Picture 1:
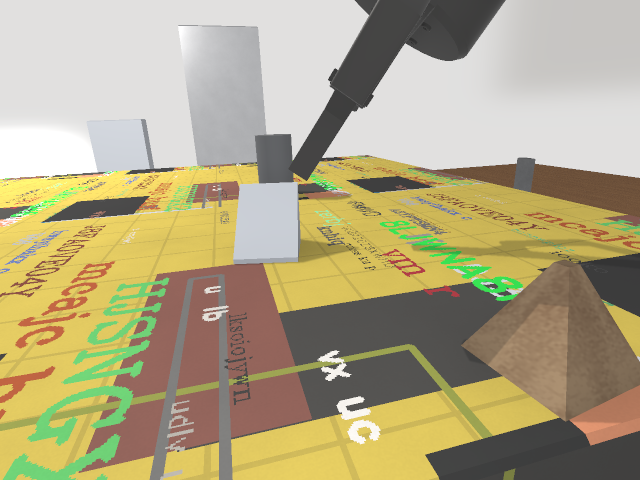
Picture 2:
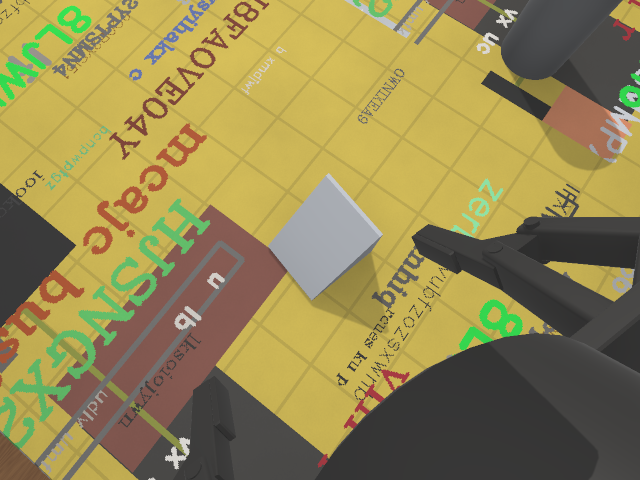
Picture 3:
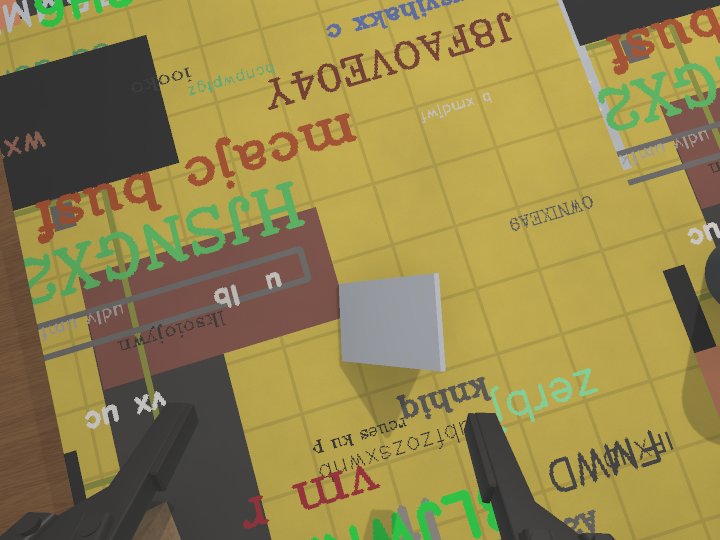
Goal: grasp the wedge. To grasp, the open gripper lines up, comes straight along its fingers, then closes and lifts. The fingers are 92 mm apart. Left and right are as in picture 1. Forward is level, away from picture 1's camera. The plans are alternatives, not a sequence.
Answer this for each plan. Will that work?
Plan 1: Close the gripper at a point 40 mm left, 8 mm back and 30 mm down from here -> No.
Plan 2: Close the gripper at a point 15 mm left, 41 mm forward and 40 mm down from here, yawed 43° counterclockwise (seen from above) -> No.
